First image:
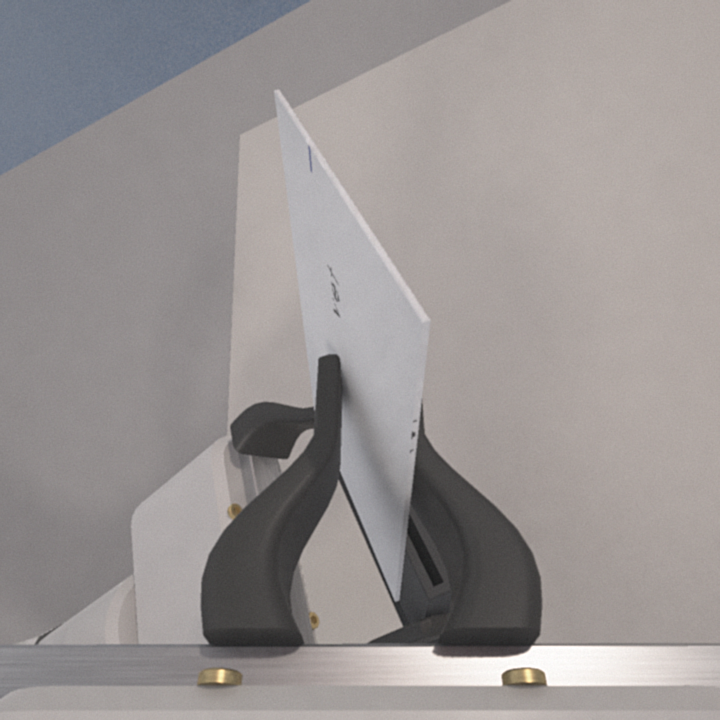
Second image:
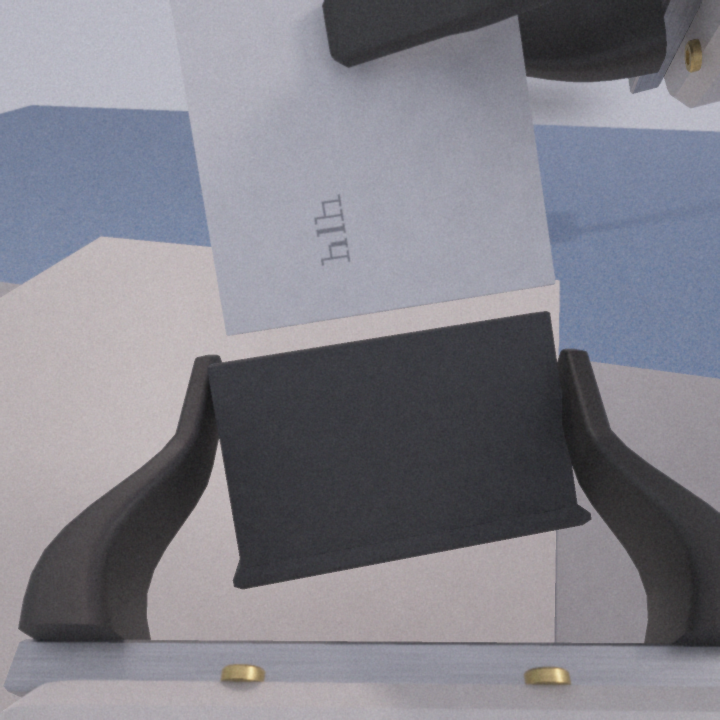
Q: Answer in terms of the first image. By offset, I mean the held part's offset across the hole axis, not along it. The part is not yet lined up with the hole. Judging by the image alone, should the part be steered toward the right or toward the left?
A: Toward the right

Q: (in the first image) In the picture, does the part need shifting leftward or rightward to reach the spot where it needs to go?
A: It needs shifting rightward.

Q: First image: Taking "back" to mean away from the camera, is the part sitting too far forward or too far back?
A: too far forward

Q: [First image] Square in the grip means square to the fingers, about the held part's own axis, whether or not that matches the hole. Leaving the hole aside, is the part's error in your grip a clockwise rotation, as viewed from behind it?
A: No

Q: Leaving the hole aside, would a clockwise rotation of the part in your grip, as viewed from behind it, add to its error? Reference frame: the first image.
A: No
